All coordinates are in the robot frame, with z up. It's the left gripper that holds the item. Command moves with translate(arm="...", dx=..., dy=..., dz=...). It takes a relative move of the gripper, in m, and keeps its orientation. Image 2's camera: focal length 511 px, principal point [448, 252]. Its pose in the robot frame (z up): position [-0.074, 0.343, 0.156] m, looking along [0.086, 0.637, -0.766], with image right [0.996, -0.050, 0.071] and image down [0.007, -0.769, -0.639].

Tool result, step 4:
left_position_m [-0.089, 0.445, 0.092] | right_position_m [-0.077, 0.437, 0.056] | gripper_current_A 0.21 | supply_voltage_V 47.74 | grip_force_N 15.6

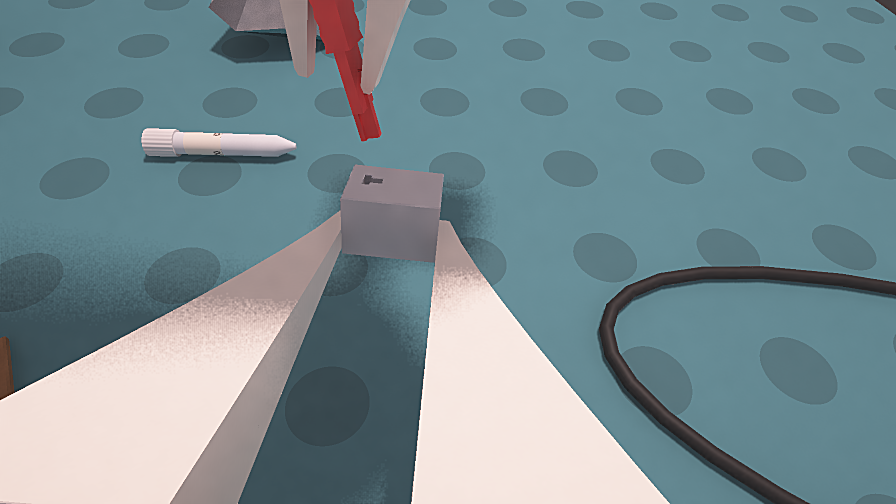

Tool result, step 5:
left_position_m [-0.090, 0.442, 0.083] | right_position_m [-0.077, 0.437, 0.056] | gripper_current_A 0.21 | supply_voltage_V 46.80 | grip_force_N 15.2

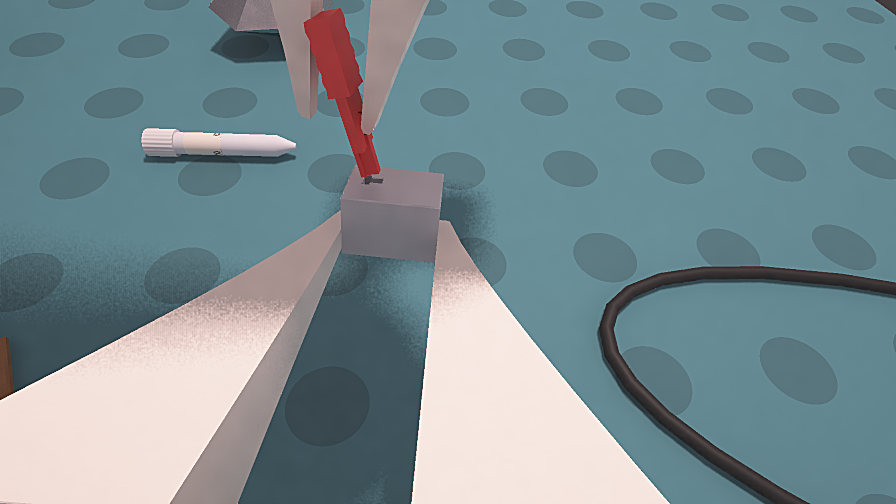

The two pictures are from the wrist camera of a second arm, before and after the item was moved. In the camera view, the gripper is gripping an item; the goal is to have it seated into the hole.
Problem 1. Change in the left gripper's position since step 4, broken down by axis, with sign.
[-0.001, -0.003, -0.009]

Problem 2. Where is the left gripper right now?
[-0.090, 0.442, 0.083]

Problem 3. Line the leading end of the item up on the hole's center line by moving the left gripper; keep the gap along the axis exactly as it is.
translate(arm="left", dx=0.000, dy=0.001, dz=0.000)
